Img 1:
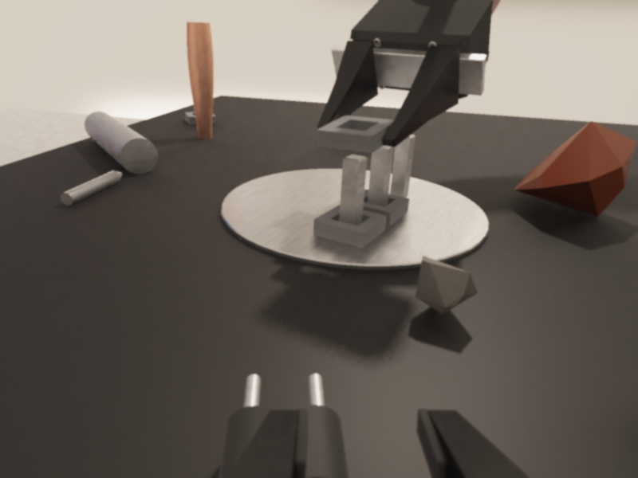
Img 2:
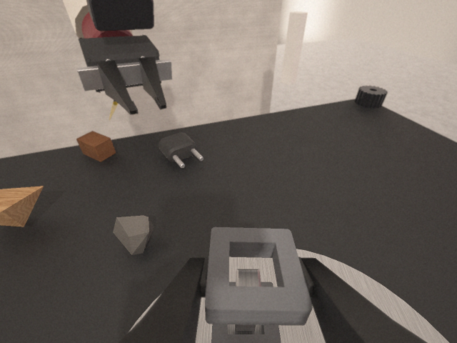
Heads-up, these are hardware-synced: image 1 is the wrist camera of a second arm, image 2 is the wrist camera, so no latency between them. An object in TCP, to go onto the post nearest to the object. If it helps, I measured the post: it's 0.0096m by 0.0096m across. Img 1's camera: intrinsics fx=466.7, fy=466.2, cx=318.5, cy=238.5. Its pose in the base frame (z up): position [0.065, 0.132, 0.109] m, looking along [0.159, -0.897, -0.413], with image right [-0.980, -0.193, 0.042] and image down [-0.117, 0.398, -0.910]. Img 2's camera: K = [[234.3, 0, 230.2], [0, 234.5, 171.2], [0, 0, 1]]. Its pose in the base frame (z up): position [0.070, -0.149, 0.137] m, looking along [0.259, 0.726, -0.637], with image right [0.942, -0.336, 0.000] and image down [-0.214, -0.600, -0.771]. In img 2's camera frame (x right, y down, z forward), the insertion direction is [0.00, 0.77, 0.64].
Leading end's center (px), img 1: (357, 141)
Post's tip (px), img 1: (355, 156)
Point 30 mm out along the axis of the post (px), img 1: (359, 98)
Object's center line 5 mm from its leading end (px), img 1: (357, 132)
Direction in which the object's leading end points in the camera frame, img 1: [0.05, 0.88, 0.48]
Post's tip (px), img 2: (248, 279)
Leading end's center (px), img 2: (252, 277)
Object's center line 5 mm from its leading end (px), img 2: (253, 269)
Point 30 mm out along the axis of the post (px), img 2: (253, 232)
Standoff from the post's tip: 7.5 mm
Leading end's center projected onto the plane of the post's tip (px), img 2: (251, 287)
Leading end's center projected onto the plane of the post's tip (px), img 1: (356, 155)
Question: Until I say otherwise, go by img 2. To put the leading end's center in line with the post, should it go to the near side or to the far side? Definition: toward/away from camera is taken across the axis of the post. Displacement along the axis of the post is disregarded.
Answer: Far side
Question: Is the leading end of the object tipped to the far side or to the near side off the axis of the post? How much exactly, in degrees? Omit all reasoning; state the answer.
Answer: Near side, 7°
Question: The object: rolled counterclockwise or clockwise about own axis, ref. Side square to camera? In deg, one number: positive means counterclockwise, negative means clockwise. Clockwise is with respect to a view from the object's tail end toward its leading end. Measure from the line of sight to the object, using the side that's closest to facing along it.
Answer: 12
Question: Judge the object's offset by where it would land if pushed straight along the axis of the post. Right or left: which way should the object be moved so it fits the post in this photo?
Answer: left
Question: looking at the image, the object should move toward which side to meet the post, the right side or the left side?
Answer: the left side
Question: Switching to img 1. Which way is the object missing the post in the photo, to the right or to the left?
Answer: It's missing it to the right.
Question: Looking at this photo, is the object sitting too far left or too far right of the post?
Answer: It's sitting too far right.
